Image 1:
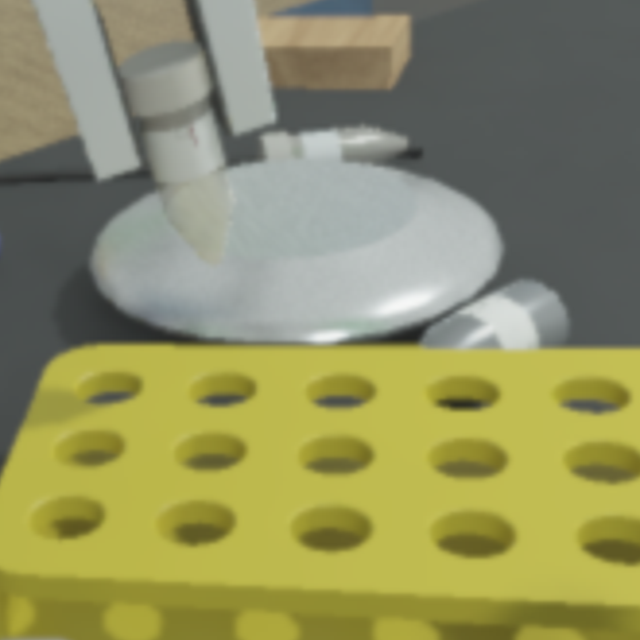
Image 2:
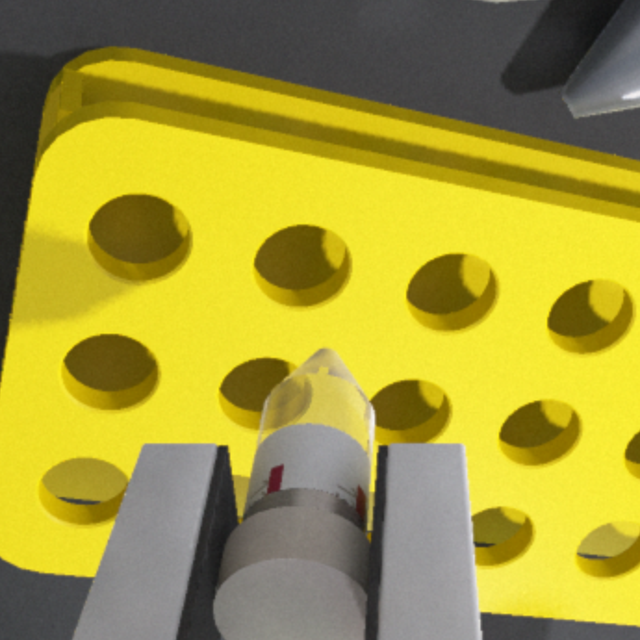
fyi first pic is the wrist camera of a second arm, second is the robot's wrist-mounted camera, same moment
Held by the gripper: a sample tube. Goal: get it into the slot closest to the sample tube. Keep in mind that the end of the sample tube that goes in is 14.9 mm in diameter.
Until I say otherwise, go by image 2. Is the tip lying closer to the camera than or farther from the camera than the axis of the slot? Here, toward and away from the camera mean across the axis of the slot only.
closer
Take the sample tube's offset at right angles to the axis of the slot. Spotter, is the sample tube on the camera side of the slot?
Yes
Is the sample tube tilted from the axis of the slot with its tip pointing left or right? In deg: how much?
right, 11°
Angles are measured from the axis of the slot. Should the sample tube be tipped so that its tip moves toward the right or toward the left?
Its tip should move toward the left.
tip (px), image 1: (214, 261)
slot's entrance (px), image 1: (221, 388)
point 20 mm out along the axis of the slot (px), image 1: (217, 310)
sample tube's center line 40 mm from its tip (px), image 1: (169, 96)
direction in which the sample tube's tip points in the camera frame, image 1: [0.31, 0.83, 0.47]
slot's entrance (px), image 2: (301, 268)
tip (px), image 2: (326, 358)
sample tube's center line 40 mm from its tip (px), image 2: (300, 561)
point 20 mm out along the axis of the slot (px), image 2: (315, 337)
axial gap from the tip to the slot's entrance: 30.3 mm
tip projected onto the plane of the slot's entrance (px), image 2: (304, 250)
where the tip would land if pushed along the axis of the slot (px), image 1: (221, 380)
